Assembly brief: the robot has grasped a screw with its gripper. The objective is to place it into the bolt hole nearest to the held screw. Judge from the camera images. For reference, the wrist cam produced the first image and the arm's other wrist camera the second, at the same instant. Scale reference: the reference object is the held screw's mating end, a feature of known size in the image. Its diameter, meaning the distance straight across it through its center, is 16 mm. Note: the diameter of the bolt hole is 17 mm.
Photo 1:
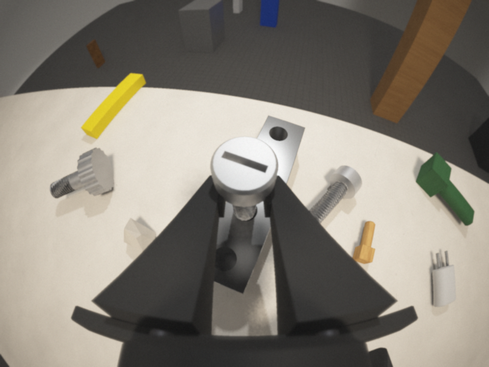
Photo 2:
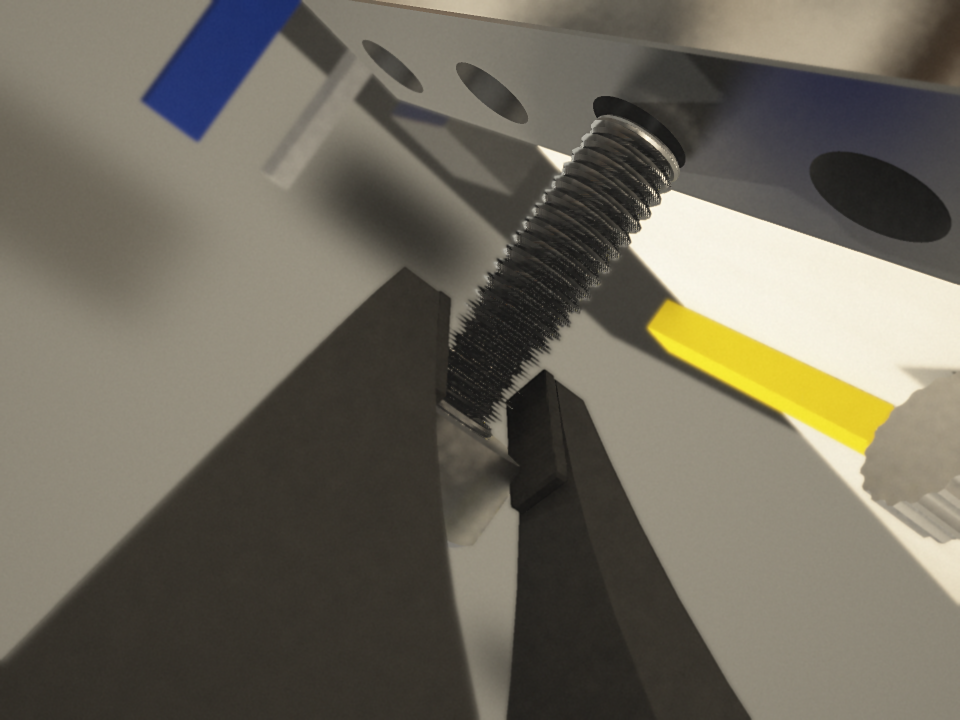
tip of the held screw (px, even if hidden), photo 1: [244, 210]
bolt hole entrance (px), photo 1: [245, 210]
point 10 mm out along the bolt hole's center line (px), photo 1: [245, 205]
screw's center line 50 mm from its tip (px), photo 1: [244, 177]
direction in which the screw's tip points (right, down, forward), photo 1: [0.00, 0.44, 0.90]
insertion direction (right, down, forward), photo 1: [0.00, 0.44, 0.90]
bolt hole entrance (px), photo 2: [638, 133]
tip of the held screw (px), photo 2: [638, 146]
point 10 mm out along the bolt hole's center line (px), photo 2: [600, 186]
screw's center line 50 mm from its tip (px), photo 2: [447, 410]
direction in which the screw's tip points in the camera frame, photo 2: [0.59, -0.81, 0.00]
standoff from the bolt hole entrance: 1.6 mm
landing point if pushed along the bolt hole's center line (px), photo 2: [645, 137]
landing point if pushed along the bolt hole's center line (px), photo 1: [244, 210]
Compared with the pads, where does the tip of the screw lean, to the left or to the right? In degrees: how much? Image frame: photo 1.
0°
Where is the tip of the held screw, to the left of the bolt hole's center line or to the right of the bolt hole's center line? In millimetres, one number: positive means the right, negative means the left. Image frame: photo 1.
-1.0
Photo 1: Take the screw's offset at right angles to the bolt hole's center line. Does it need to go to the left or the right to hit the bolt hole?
right
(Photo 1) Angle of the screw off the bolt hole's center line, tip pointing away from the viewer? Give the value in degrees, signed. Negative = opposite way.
0
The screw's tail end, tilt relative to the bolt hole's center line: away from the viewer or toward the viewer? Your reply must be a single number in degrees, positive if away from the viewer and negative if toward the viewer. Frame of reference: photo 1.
0
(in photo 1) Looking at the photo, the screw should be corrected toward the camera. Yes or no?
No
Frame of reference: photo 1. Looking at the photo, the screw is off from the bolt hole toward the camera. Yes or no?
Yes
